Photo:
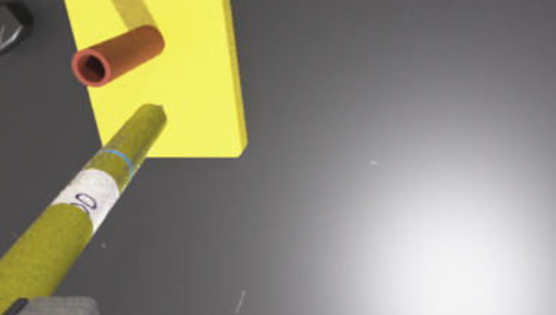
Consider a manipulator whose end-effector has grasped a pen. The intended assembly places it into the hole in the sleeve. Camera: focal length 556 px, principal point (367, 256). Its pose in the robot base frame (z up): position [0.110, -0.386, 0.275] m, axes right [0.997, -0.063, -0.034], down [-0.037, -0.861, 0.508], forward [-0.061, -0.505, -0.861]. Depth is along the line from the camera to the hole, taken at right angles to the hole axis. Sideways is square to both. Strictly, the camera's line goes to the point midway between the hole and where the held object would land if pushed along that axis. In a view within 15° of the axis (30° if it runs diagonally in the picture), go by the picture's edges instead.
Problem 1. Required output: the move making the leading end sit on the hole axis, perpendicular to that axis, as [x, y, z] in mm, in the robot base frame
[-30.1, 8.7, 0.0]
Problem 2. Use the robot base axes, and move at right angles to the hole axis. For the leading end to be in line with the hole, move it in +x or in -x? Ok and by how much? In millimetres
-x, 30.1 mm
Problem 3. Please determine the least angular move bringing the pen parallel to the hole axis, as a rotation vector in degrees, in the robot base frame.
[0, -8, 0]
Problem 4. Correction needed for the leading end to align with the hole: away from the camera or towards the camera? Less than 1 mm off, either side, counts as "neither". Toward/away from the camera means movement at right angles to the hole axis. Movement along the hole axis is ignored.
Away
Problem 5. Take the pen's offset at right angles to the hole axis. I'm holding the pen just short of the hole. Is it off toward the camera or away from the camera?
It's off toward the camera.
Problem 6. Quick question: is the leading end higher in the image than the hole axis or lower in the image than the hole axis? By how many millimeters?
Lower, 20.2 mm
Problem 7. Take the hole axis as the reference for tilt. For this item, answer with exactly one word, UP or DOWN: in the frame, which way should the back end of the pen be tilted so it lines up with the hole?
UP
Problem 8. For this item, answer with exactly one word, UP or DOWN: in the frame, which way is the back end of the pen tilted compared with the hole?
DOWN
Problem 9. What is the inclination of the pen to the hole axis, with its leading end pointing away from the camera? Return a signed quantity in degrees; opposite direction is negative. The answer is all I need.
7
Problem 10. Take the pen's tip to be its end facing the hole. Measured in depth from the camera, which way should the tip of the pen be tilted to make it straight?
Toward the camera
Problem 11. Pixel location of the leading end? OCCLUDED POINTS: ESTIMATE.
(161, 105)
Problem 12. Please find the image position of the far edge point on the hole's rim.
(80, 75)
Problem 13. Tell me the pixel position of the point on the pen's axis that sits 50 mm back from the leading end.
(117, 162)
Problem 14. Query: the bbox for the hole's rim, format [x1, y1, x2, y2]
[77, 54, 105, 82]
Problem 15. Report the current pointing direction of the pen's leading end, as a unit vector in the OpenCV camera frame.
[-0.10, -0.51, 0.86]
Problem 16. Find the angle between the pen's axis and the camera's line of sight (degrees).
20 deg
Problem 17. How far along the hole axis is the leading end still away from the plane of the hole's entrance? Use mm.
20.4 mm
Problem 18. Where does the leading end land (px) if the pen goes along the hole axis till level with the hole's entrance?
(182, 89)
